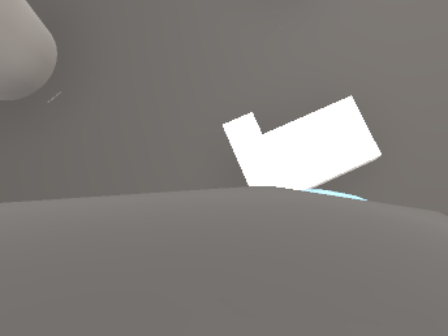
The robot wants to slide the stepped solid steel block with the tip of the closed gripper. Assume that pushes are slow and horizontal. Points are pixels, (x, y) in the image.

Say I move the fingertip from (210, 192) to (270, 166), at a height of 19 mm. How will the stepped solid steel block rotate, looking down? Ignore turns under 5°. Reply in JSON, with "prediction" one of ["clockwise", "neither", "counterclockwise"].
{"prediction": "neither"}
